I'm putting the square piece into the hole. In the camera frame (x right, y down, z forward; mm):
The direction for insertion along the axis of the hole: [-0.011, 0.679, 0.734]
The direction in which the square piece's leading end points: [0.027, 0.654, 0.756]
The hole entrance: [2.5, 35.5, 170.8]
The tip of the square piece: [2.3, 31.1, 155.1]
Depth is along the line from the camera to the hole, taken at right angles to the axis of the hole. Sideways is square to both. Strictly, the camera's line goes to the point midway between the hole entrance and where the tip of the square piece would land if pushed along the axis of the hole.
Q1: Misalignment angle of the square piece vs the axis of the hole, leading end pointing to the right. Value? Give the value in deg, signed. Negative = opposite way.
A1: 2.1
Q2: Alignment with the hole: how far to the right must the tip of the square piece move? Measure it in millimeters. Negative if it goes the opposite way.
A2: 0.0
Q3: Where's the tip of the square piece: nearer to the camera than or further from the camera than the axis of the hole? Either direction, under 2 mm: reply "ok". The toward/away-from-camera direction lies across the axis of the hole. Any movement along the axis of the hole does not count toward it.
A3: Nearer
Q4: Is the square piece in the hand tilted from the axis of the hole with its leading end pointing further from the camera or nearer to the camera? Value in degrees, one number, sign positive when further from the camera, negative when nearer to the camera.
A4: 2.1
